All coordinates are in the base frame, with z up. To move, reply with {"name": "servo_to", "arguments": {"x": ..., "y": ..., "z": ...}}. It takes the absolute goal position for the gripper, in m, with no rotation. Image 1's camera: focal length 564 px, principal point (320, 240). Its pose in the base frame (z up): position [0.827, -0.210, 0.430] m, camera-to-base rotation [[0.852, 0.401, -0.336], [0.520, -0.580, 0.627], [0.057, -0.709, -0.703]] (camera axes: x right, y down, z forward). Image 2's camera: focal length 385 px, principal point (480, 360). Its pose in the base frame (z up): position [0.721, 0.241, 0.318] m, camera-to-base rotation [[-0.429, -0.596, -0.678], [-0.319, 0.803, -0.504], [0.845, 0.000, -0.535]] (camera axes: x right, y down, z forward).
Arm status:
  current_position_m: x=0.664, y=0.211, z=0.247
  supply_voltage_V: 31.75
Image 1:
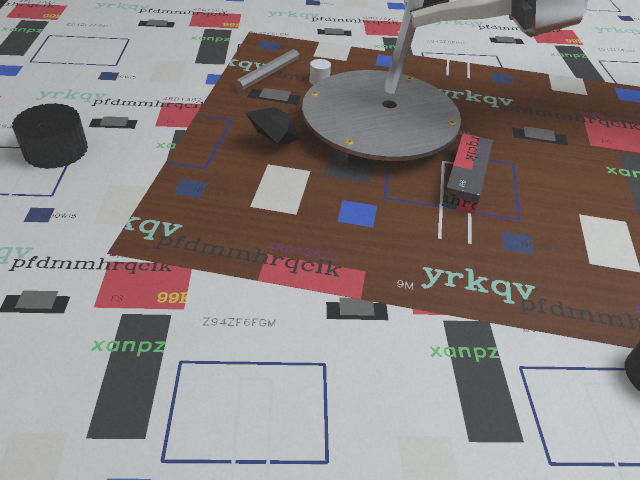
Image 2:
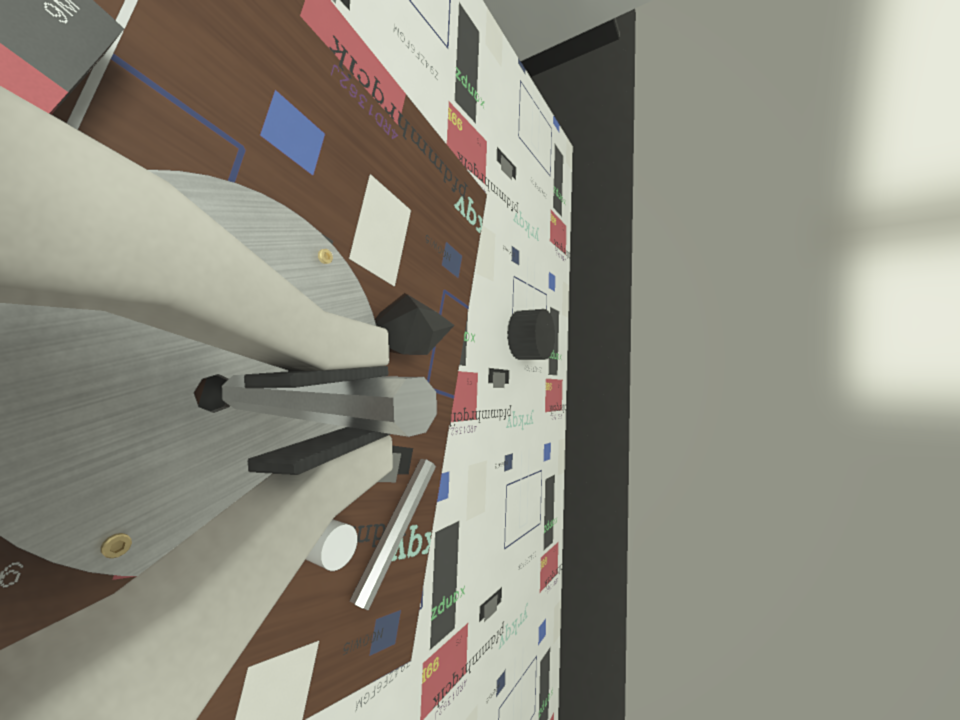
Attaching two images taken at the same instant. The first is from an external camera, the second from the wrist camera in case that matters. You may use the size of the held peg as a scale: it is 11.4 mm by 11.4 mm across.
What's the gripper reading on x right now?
0.664 m
